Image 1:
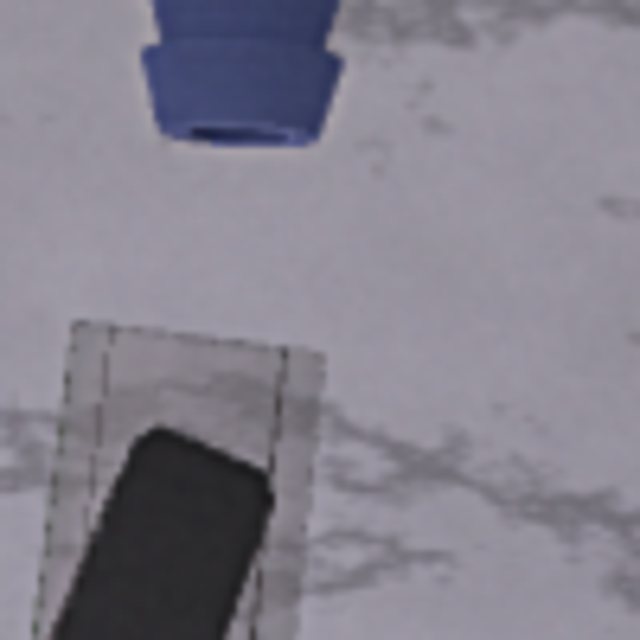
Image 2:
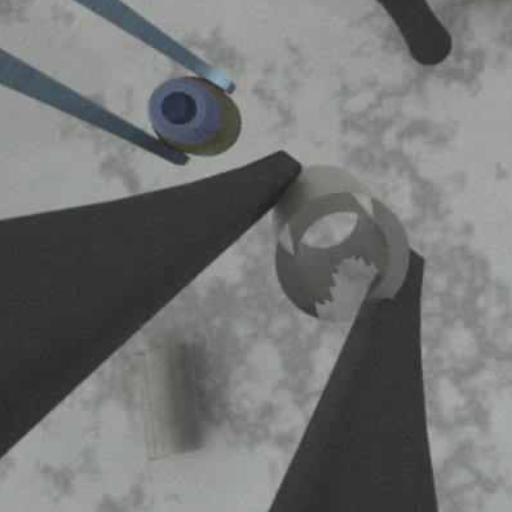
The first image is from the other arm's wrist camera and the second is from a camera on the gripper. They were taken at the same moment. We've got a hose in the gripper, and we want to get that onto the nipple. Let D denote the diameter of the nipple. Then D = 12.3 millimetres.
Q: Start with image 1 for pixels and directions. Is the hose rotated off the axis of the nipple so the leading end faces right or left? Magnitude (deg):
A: Right, 4°

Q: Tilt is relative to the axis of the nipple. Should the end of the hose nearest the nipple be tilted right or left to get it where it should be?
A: left

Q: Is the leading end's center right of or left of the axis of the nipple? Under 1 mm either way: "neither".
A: Left

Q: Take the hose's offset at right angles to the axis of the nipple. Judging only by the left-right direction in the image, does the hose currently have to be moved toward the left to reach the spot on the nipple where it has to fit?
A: No

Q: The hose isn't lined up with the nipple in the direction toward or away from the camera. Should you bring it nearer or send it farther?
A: Nearer

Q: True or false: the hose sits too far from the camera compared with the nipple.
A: True

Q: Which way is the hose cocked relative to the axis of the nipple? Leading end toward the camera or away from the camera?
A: Toward

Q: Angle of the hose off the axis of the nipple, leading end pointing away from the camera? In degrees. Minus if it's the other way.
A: -5
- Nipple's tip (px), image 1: [238, 135]
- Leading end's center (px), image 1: [198, 336]
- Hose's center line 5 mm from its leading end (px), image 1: [190, 408]
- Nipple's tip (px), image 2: [179, 108]
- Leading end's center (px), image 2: [322, 214]
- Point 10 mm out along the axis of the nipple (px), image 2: [171, 103]
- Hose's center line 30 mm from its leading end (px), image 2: [339, 248]
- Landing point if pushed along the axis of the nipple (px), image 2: [320, 210]
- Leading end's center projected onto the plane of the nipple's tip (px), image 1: [205, 201]

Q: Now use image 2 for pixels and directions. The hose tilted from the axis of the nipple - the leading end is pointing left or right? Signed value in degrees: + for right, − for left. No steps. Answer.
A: -2

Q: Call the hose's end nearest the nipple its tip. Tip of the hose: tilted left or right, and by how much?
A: Left by 2°

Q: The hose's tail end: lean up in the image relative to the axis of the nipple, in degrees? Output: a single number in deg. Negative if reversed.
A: -6
